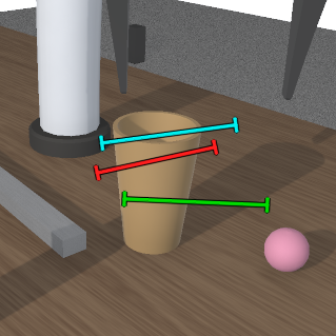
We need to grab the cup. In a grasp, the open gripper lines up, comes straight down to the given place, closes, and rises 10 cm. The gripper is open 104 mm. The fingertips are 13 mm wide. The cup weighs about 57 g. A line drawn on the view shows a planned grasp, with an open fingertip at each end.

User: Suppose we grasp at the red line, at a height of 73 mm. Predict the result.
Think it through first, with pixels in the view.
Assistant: Open fingertips: (97, 172) and (215, 147)
Way in: clear.
The fingers overlap it by 25 mm from their tips.
Width at the pads: 64 mm
Once gripped, the pads press on it head-on.
Weight: about 57 g
Center of mass: (154, 186), 5 mm horizontally from the middle of where it's gripped
The pads can hold that.
Answer: It's held firmly, and lifts cleanly.
